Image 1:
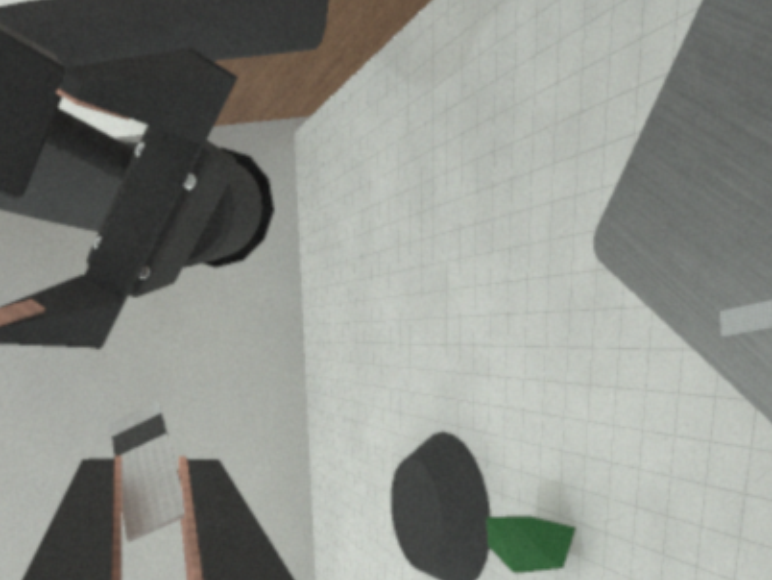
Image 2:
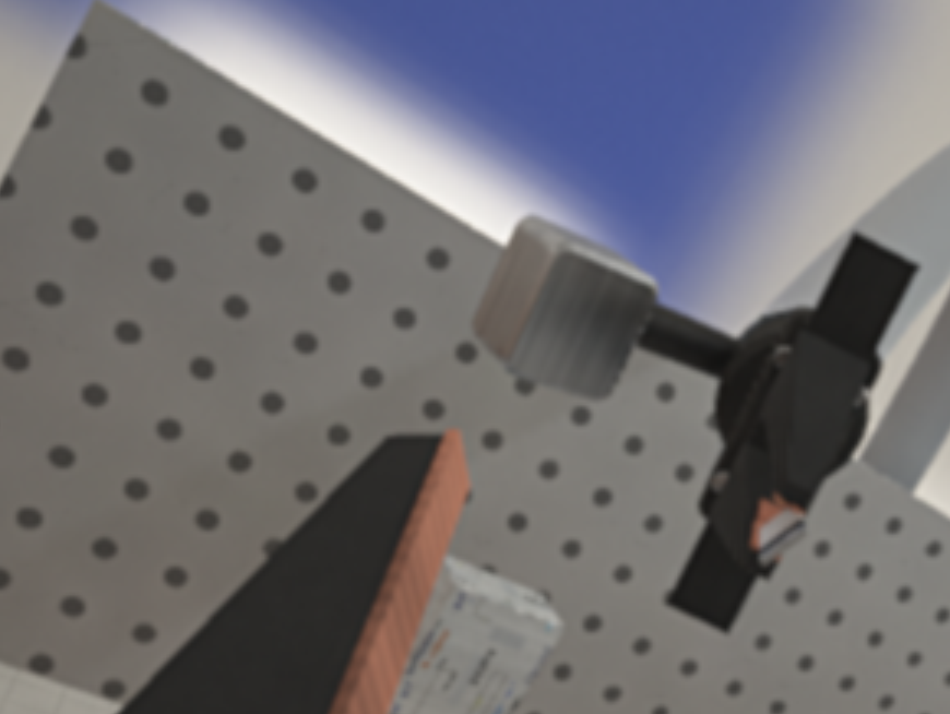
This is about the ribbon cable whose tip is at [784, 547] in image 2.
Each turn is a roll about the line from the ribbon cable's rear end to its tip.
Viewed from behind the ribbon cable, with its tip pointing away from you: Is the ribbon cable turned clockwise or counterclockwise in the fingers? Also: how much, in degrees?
26 degrees counterclockwise
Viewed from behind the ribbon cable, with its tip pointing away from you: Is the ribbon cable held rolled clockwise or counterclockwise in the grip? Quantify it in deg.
26 degrees counterclockwise
